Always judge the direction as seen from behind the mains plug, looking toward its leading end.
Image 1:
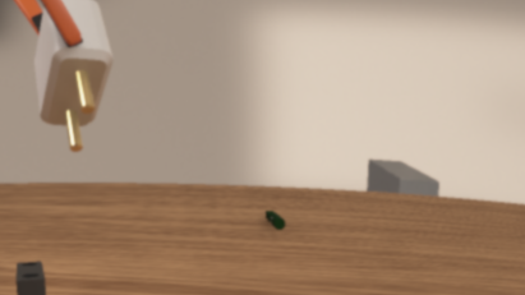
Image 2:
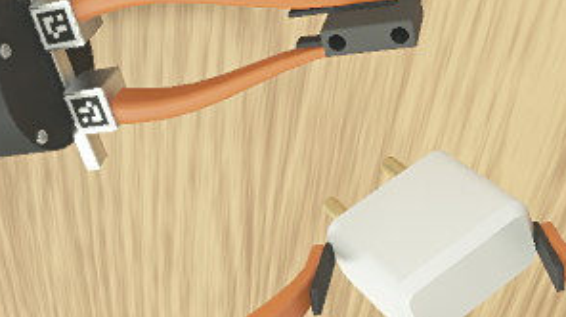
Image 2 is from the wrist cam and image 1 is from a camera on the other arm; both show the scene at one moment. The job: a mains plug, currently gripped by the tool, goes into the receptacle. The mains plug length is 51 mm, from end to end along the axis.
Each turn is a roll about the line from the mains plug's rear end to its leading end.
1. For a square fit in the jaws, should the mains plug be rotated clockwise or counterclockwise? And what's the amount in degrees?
Clockwise, 14°
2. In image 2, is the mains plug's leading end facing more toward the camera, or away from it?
Away
